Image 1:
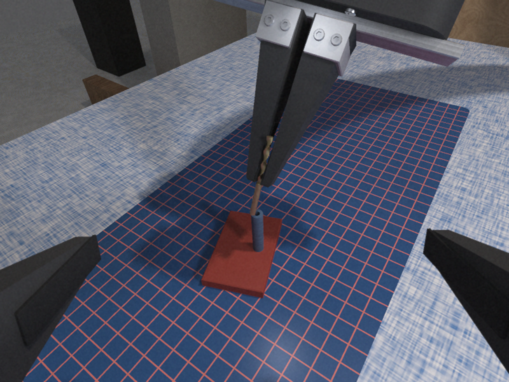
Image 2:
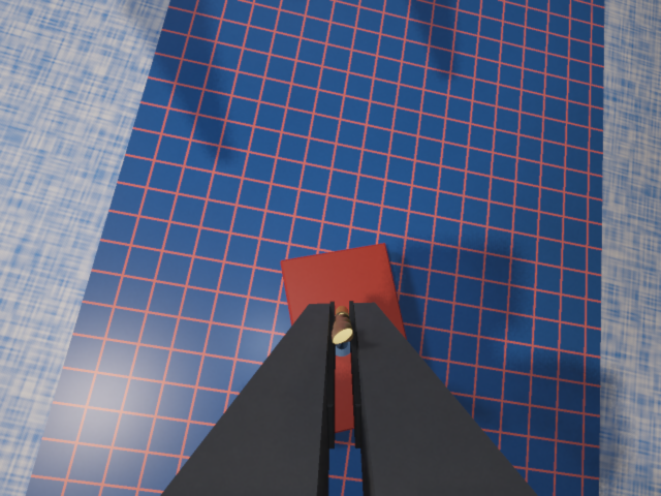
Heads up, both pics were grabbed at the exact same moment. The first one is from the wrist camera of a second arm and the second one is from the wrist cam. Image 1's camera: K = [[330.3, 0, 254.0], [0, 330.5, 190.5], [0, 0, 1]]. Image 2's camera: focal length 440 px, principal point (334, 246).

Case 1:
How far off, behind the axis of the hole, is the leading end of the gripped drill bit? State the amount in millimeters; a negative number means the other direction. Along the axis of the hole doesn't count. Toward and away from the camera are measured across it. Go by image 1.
-8.1
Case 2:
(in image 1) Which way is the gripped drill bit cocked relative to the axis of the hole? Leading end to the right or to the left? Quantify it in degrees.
left, 11.8°
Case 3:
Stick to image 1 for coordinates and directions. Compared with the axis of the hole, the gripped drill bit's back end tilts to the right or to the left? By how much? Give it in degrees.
right, 11.8°
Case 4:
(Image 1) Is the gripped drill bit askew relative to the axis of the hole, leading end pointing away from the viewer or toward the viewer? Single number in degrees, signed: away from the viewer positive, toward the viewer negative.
-3.1
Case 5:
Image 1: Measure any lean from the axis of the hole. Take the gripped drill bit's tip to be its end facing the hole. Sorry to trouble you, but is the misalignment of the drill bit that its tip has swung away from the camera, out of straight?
No
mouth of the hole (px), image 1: (256, 213)
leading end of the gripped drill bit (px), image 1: (252, 213)
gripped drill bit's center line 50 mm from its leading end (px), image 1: (268, 144)
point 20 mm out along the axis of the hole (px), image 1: (255, 190)
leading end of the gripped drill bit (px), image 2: (342, 311)
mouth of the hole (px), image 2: (341, 342)
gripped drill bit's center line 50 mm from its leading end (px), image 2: (342, 332)
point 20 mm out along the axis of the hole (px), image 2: (354, 342)
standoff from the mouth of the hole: 8.3 mm
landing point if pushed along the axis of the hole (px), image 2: (337, 313)
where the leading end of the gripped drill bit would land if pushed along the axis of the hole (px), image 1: (252, 223)
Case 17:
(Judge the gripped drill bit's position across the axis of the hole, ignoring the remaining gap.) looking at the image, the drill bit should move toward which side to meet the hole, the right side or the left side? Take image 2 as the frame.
the right side
